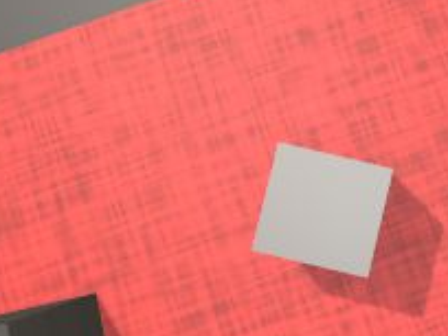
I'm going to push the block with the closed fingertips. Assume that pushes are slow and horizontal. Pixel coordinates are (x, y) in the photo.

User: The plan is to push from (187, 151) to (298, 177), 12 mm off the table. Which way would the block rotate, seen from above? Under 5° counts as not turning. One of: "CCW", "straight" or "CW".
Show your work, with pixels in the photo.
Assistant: In the photo, it goes mostly right.
The center of mass is at (330, 207).
The push's line passes above the center of mass.
Pushing right, above the center of mass, turns it clockwise.
Answer: CW
